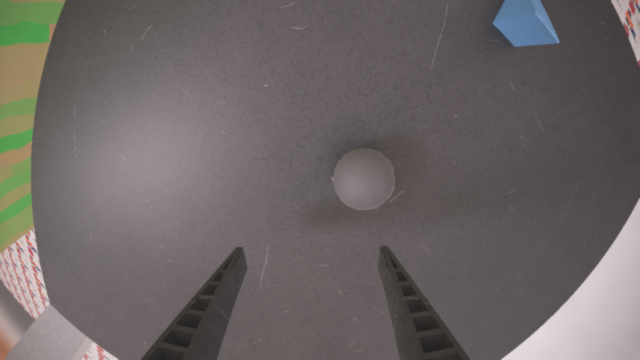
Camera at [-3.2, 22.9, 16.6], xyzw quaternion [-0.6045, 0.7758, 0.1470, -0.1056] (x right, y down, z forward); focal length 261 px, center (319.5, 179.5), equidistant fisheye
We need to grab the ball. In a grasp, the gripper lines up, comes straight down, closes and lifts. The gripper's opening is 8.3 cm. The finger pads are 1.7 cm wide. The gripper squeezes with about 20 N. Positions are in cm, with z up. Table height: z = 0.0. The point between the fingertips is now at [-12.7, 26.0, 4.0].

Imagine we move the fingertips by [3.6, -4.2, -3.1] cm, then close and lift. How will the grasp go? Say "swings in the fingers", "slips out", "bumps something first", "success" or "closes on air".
success

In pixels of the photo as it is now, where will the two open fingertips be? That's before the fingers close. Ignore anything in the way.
[297, 173] and [422, 171]

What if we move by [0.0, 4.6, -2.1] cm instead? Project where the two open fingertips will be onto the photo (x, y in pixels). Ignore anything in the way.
[200, 248] and [308, 251]
